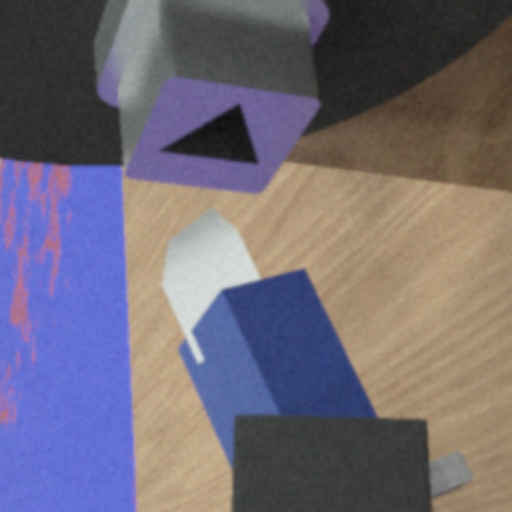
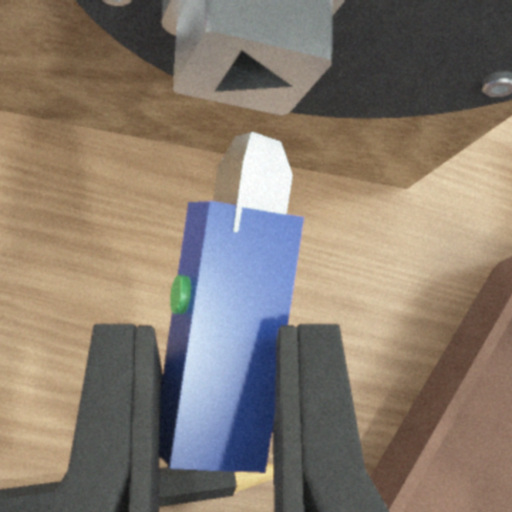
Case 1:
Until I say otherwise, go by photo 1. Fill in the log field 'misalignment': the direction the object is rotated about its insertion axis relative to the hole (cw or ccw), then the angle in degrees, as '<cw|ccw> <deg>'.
cw 2

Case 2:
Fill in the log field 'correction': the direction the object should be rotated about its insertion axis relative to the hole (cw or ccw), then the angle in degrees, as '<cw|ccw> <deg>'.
ccw 2

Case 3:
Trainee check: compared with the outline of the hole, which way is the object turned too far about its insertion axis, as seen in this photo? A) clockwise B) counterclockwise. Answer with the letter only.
A

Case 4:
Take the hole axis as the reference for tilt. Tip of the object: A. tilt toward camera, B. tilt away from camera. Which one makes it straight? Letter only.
B

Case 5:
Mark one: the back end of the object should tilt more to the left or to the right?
left

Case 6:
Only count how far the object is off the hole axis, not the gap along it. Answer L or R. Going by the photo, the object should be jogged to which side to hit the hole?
R

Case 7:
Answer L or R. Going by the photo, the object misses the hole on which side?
L

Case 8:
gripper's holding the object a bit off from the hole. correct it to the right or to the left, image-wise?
to the right

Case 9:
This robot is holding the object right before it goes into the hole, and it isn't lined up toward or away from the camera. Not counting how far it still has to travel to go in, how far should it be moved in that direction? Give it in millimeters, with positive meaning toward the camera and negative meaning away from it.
-1 mm

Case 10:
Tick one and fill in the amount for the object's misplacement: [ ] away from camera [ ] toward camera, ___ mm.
Toward camera, 1 mm
